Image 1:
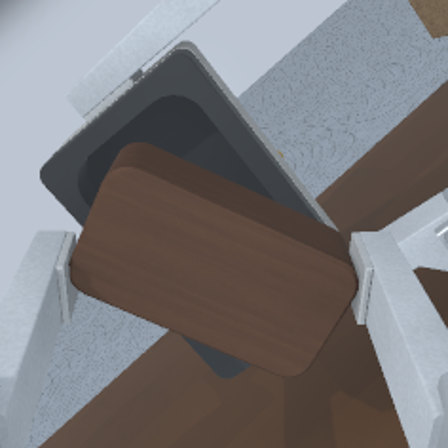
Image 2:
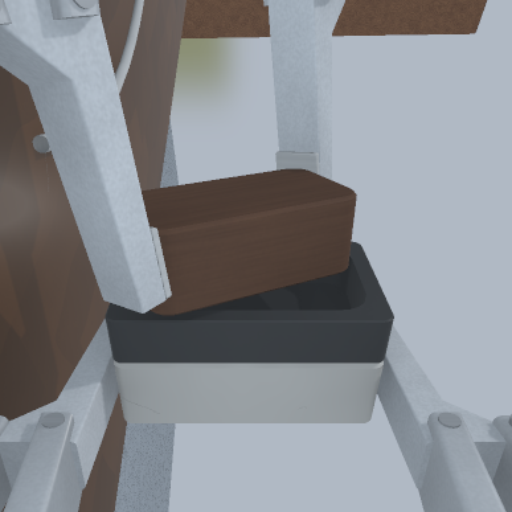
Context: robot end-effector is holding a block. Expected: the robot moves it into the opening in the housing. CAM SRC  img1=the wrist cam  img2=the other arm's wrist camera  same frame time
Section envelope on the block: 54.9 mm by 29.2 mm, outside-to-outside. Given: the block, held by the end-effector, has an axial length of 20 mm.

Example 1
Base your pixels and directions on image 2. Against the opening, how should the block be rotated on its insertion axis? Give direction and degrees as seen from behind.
Clockwise 26°
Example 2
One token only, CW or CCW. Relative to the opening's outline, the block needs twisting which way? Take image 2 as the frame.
CW
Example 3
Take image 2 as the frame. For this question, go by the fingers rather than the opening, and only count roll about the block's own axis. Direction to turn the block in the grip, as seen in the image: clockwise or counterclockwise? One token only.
counterclockwise
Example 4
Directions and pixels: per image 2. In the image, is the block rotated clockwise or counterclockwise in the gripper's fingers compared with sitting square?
clockwise
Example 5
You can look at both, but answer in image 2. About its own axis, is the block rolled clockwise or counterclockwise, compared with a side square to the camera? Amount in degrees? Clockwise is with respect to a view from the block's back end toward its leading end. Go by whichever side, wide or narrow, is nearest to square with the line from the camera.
Counterclockwise, 26 degrees
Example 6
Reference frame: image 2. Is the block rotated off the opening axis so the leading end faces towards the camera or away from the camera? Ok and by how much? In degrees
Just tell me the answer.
Towards, 3 degrees
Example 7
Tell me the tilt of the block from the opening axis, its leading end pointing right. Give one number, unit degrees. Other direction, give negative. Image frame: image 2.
1
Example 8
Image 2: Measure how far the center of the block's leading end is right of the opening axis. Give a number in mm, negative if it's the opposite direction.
-2.8
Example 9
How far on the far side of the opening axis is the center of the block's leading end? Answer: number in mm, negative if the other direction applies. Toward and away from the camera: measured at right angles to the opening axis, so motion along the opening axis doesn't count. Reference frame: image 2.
-0.6
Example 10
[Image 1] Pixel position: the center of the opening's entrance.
[205, 231]
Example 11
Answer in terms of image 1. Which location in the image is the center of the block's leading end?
[215, 241]
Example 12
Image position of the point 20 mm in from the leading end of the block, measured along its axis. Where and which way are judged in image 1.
[212, 280]
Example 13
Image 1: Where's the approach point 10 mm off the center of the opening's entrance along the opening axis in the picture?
[205, 247]
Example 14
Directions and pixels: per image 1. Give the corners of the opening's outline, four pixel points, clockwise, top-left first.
[63, 177], [179, 79], [340, 283], [228, 361]
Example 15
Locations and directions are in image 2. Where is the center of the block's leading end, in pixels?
[237, 270]
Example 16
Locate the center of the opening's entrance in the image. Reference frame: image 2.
[248, 275]
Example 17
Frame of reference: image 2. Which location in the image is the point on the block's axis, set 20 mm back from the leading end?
[236, 195]
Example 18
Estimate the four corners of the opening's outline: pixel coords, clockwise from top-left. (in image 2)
[146, 247], [347, 247], [372, 310], [126, 310]
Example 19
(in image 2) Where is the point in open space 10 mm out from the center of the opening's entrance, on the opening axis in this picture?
[248, 241]
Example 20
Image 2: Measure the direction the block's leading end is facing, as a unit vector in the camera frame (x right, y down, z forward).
[0.01, 0.84, 0.55]
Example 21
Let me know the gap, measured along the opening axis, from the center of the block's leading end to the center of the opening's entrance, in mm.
1.8 mm
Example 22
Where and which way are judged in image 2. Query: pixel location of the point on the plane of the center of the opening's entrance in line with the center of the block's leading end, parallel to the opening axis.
[237, 276]
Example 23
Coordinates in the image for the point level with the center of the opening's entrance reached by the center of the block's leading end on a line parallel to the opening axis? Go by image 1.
[215, 239]
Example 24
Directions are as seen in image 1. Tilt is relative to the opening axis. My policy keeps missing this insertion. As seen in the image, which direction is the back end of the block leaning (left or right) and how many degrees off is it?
Left, 2 degrees
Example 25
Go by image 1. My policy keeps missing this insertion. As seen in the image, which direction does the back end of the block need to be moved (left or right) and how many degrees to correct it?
Right, 2 degrees
